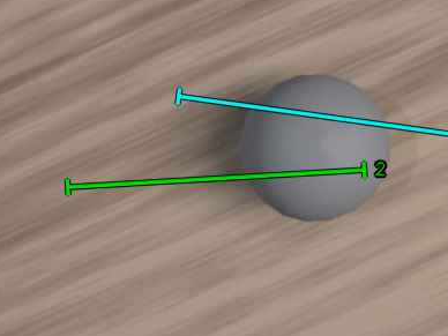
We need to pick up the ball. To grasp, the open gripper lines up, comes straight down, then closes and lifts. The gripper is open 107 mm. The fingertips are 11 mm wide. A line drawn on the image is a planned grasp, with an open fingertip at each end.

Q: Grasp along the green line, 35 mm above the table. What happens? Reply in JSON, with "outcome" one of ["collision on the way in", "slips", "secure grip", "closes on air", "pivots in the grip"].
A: {"outcome": "collision on the way in"}
